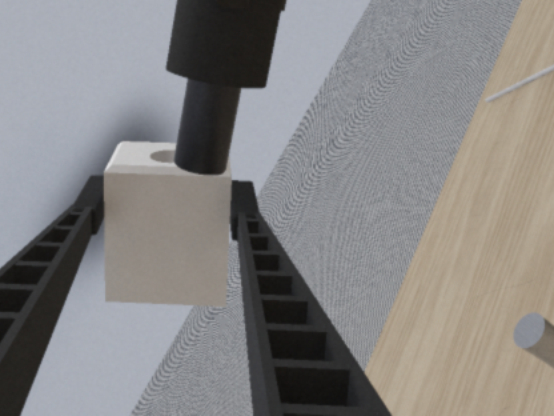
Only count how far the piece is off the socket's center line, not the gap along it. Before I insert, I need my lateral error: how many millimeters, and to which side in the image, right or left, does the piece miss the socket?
7 mm, right
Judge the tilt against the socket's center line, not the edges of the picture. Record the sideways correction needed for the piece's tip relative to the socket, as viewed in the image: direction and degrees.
Right, 8°
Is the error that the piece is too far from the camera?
No
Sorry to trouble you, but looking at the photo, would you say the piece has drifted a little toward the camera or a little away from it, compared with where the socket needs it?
toward
